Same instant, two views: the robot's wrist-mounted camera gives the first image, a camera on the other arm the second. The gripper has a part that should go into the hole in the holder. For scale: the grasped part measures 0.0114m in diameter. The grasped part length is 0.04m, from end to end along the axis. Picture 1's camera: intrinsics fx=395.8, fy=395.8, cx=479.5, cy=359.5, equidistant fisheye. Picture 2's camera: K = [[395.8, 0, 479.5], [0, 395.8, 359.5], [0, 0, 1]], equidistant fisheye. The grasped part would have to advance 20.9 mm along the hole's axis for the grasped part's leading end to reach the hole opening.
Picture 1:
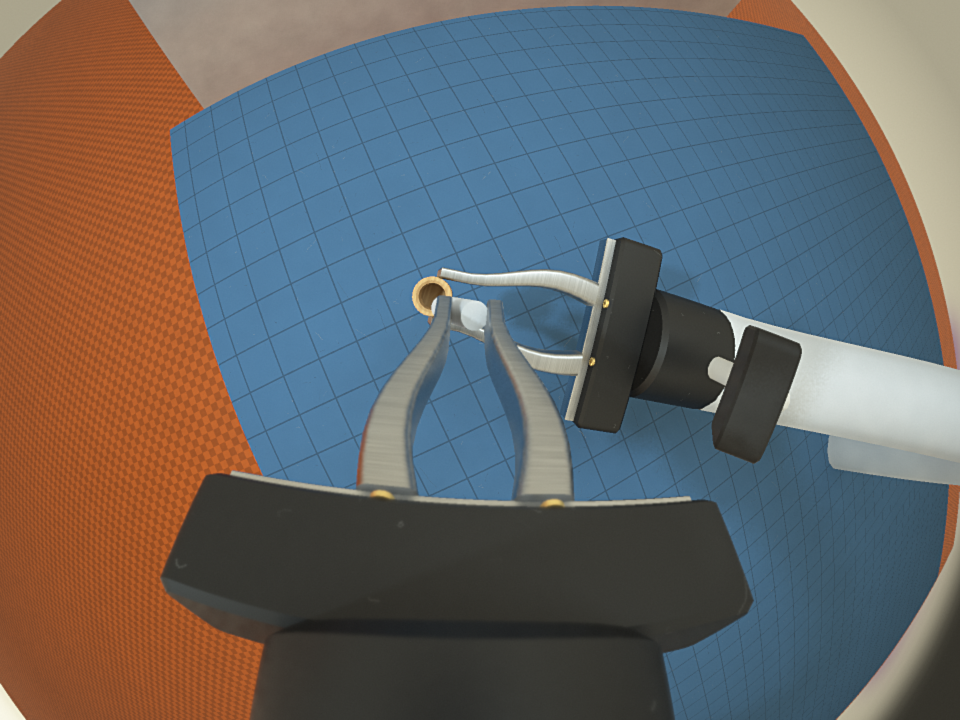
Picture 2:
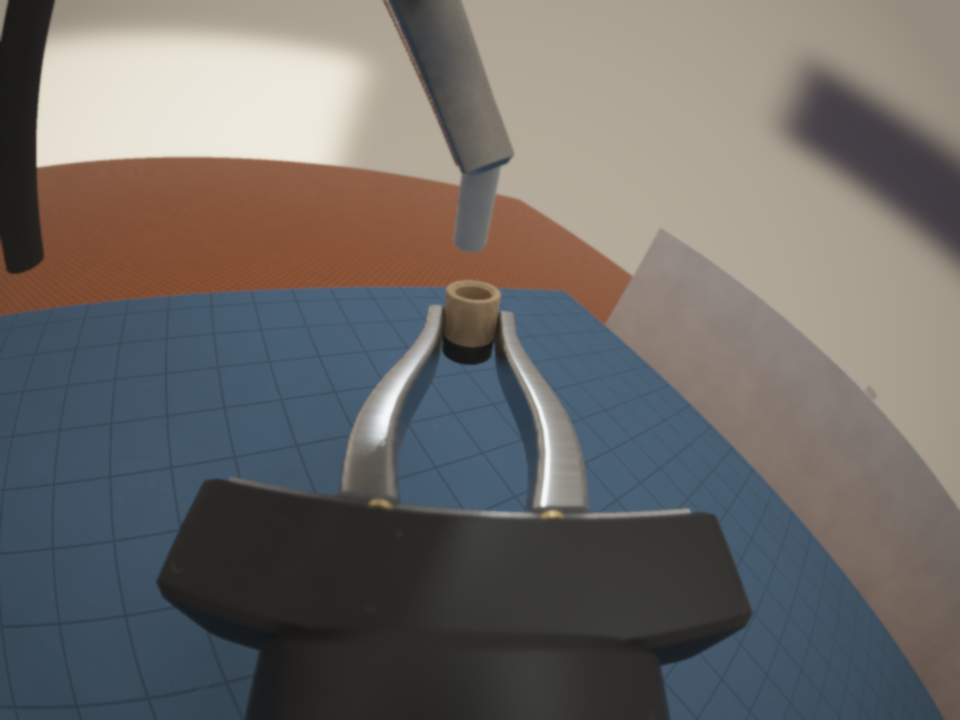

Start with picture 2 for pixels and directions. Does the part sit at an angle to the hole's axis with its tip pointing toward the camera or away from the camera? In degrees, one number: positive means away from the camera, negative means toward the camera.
20

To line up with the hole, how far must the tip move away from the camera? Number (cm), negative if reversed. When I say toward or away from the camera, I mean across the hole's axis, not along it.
0.73

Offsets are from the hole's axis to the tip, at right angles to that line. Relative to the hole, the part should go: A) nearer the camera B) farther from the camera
B

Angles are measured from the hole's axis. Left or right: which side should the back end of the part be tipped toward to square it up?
Left

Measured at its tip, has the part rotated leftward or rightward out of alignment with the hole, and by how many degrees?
Leftward, 2°

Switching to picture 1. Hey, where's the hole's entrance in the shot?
(431, 296)

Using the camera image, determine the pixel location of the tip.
(442, 307)

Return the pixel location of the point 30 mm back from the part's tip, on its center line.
(465, 313)

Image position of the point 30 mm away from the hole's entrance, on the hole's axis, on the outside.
(427, 297)

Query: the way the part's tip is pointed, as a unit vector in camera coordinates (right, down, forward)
[-0.40, -0.20, 0.90]

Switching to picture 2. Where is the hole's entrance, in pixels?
(473, 290)

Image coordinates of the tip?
(469, 243)

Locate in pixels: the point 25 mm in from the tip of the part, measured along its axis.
(479, 180)

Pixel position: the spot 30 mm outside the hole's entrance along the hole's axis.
(482, 214)

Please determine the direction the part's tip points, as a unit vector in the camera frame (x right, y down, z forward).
[-0.14, 0.58, 0.80]

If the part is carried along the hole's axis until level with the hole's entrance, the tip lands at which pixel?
(463, 297)

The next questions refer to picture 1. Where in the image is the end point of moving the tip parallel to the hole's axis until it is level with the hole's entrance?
(444, 305)

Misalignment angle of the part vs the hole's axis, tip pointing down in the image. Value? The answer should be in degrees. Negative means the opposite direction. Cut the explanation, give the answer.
-2

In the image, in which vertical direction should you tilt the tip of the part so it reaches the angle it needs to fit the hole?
Down
